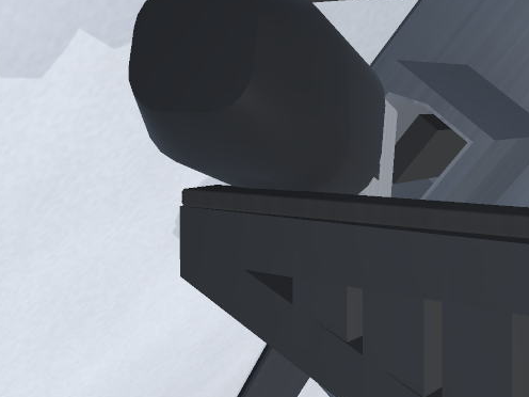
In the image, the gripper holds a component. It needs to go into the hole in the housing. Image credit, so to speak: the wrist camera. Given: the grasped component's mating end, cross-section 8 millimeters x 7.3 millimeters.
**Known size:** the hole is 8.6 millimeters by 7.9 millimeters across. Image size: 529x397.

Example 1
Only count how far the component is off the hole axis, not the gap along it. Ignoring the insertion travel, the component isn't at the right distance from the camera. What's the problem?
It's too far from the camera.
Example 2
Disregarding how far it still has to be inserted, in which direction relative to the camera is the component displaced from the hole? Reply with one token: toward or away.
away
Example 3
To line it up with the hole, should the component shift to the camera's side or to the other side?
the camera's side
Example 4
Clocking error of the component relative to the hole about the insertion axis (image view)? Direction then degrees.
CCW 39.1 deg
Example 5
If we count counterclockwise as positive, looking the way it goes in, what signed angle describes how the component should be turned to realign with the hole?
-39.1°
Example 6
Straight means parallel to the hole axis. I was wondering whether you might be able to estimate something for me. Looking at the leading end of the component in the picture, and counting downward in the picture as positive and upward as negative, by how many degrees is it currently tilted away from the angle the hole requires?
+11.8°
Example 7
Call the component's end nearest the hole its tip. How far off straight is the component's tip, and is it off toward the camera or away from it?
13.5°, away from the camera
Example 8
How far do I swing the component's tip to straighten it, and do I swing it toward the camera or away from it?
13.5°, toward the camera
